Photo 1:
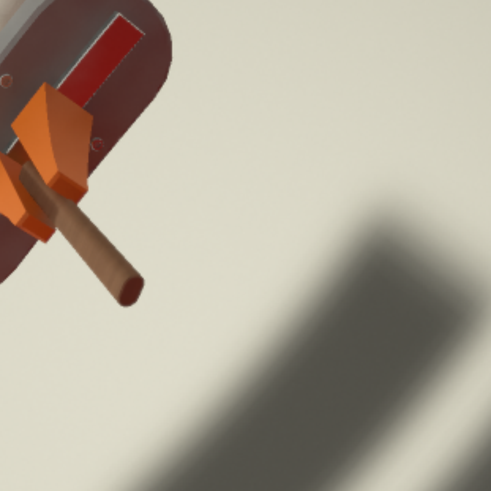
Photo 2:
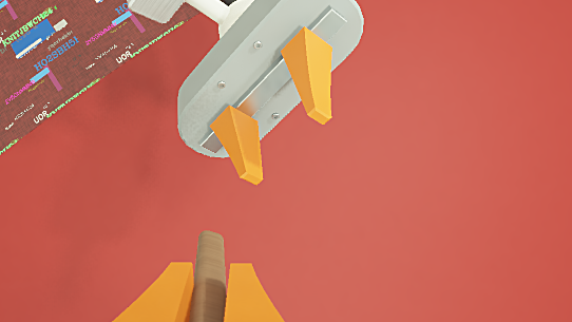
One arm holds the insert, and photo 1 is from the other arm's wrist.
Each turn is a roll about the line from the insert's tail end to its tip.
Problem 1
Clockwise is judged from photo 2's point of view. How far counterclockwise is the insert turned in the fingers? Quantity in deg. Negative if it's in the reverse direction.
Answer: -18

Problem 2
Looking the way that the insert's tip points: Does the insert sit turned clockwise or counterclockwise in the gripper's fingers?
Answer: clockwise

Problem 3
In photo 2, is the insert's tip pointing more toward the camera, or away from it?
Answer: away

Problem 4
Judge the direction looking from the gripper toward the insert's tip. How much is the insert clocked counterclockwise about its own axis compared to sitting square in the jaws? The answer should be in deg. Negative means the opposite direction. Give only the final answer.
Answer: -18
